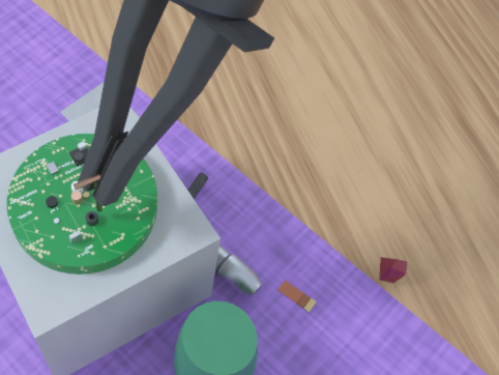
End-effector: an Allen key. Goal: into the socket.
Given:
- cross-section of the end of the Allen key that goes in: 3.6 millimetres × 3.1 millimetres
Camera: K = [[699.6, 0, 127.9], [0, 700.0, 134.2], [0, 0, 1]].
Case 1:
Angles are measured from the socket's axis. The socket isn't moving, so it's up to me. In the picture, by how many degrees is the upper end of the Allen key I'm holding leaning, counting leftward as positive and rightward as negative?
-2°
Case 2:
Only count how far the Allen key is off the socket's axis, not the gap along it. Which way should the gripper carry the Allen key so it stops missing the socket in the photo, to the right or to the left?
It should carry it to the left.
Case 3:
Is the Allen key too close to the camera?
No.
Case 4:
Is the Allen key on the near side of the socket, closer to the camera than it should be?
No
